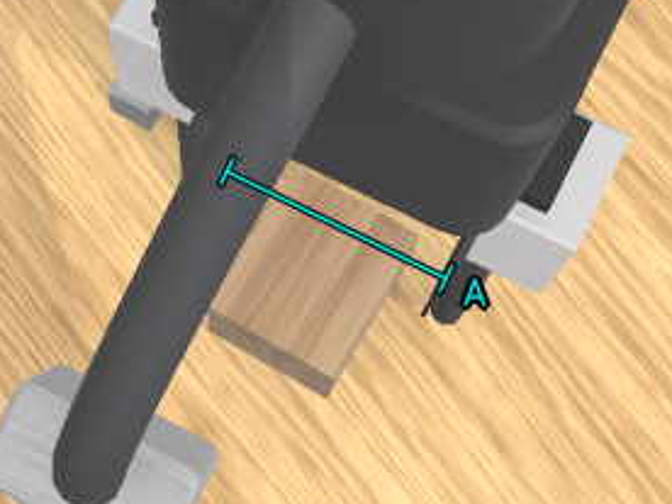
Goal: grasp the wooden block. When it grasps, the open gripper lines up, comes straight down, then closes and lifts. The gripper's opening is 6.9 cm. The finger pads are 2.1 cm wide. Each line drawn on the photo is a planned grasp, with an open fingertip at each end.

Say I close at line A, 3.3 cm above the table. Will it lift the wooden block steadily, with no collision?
No
